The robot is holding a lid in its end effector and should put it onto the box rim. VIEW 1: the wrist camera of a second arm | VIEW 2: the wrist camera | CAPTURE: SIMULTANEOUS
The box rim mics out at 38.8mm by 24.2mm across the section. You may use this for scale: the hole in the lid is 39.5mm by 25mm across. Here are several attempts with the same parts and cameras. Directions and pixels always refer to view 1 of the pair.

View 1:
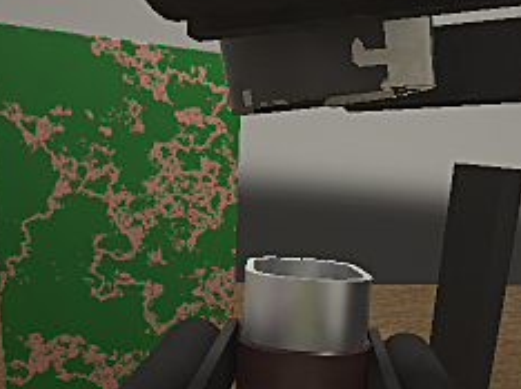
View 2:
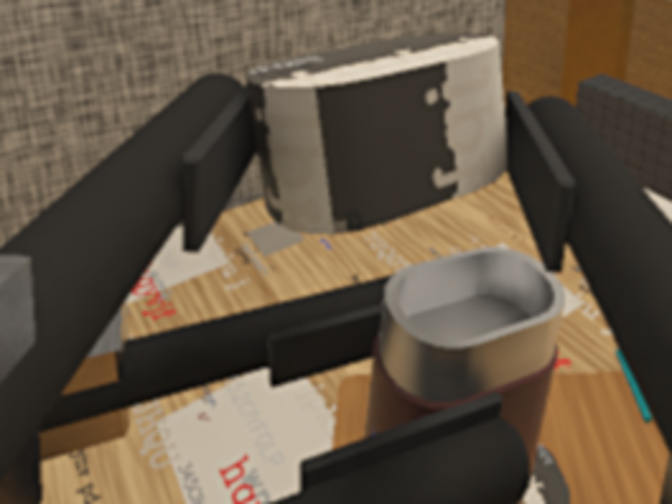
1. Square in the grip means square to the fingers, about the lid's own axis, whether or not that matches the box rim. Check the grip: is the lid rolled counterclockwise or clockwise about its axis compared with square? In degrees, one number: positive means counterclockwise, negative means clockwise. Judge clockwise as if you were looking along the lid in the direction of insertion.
29.8
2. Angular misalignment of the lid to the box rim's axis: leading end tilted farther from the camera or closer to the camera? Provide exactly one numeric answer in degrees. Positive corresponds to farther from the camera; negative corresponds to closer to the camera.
8.9
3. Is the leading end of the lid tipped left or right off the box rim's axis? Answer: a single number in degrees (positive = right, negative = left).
11.5
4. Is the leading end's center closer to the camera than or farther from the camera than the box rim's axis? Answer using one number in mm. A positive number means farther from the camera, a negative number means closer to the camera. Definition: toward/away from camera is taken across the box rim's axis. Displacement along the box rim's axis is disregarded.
-22.6
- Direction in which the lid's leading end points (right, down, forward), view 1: [0.12, 0.94, 0.31]

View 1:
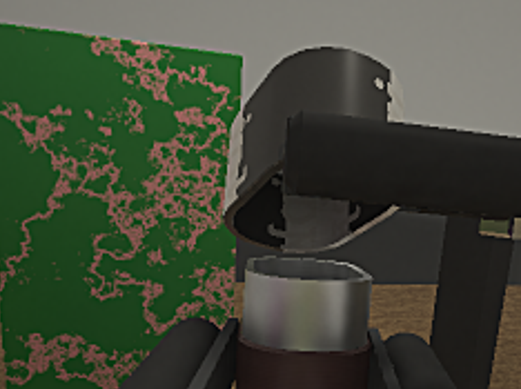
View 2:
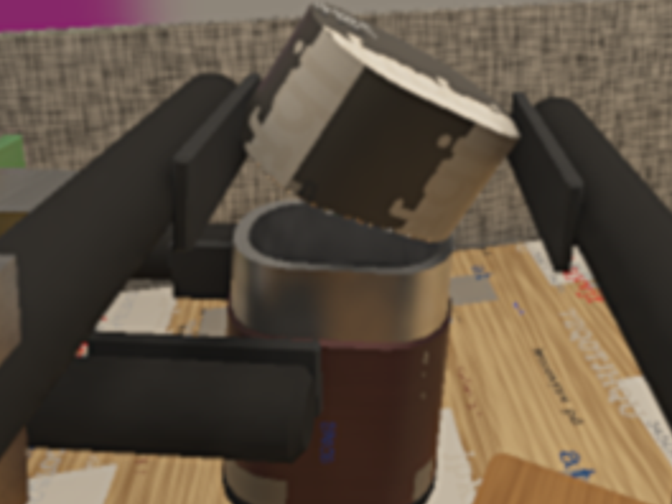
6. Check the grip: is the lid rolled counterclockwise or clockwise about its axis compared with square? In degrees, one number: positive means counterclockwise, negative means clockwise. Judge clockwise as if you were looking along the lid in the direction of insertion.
24.2
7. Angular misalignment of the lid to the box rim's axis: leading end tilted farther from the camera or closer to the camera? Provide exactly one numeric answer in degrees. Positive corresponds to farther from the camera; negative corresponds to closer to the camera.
-28.5
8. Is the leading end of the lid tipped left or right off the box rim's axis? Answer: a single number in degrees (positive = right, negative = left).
1.9
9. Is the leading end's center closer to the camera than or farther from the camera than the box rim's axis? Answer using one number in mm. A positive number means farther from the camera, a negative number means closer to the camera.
0.2
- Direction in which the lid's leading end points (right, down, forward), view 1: [-0.01, 0.94, -0.34]

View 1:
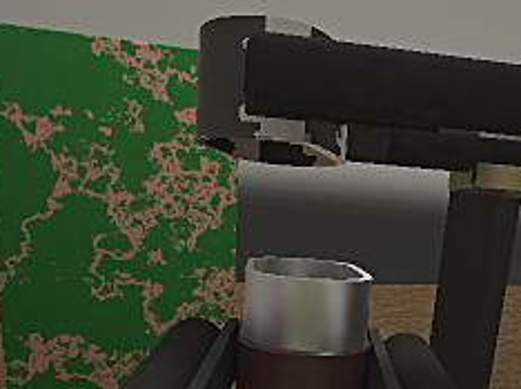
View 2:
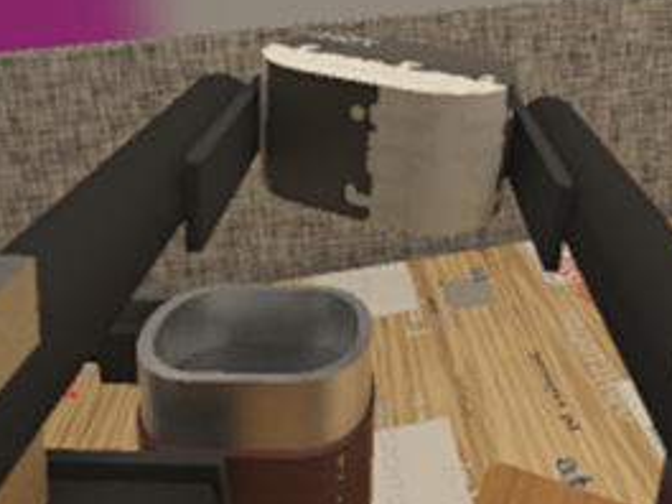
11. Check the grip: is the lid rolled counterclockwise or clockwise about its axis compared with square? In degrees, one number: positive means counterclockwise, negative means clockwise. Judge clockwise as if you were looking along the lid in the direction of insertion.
-21.7
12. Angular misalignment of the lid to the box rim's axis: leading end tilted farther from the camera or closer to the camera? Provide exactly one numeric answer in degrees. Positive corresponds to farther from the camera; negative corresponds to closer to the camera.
-2.3
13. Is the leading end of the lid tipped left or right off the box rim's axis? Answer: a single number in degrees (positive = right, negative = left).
0.0
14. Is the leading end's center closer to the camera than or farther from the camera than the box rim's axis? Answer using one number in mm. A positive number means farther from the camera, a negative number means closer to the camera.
19.5
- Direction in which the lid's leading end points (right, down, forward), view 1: [-0.07, 0.99, 0.11]

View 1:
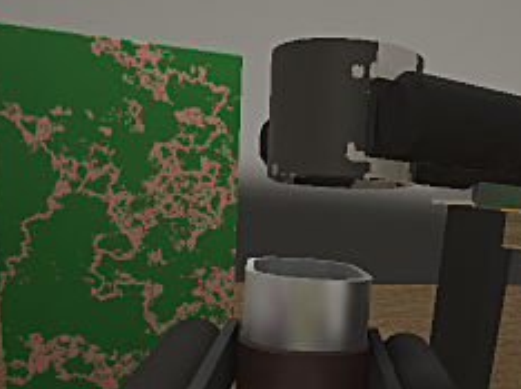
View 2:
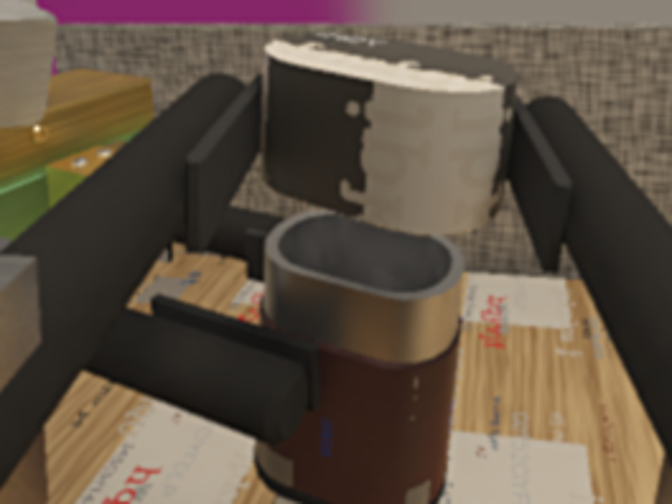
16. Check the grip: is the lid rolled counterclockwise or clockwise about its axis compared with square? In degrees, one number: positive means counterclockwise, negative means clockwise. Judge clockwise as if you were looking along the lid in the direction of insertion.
-25.2
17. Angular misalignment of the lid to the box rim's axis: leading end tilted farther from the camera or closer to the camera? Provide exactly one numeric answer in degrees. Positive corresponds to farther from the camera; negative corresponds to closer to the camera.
0.0
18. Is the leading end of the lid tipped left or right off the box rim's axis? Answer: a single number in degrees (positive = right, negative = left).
1.3
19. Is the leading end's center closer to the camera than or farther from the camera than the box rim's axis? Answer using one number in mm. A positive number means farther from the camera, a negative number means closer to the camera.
4.9
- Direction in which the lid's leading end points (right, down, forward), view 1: [-0.06, 0.99, 0.15]

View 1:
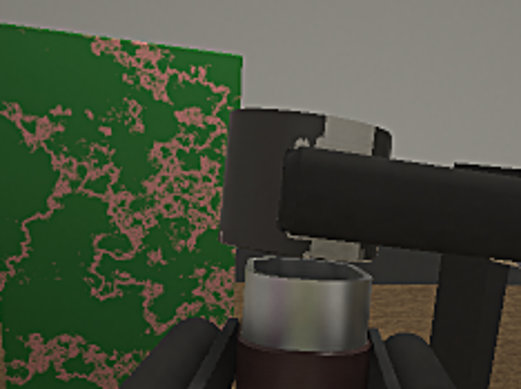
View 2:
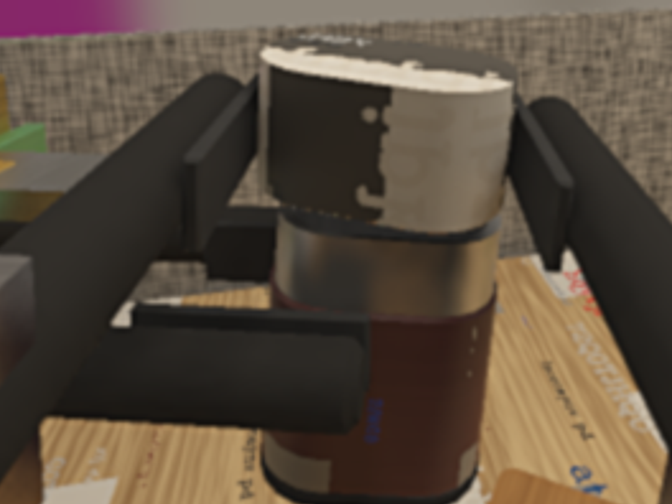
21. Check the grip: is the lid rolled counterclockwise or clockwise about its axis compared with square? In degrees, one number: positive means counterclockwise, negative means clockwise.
-14.4
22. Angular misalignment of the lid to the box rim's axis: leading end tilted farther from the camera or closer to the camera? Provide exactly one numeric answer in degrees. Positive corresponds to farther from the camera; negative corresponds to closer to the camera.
0.3
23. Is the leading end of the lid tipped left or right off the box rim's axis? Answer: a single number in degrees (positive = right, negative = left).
-2.8
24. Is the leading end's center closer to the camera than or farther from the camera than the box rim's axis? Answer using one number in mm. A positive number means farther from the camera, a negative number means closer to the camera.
-2.2
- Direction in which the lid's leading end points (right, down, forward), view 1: [-0.13, 0.98, 0.15]
